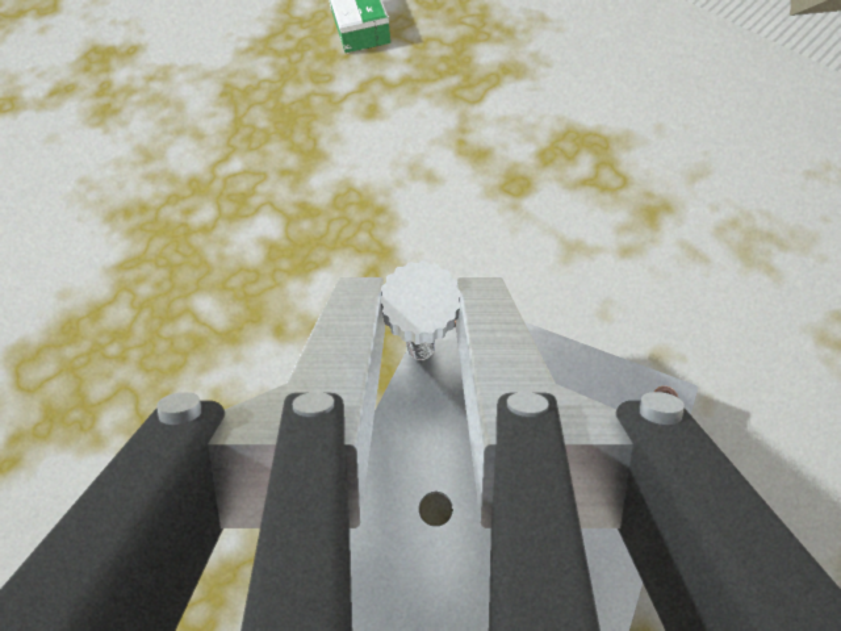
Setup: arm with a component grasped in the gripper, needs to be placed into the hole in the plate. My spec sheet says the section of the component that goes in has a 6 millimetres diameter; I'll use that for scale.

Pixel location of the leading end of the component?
[420, 347]
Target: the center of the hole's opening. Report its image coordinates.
[435, 508]
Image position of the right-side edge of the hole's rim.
[452, 506]
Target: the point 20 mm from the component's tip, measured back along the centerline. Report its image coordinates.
[420, 308]
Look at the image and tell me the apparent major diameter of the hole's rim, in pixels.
35 px
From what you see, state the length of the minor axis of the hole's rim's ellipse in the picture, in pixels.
34 px
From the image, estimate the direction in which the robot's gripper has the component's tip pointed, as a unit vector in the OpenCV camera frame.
[0.00, 0.41, 0.91]
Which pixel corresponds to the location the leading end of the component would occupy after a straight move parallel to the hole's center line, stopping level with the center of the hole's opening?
[420, 350]
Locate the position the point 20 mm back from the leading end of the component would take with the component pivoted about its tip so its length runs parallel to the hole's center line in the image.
[414, 299]
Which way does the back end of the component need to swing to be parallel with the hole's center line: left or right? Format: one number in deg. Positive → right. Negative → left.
-2
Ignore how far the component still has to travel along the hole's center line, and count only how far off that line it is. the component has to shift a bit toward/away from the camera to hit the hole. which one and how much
toward, 33.3 mm
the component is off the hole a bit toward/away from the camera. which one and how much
away, 33.3 mm
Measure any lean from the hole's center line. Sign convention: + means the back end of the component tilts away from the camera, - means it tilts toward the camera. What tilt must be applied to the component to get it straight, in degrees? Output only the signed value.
+6
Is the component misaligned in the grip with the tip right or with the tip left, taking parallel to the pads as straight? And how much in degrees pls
0°
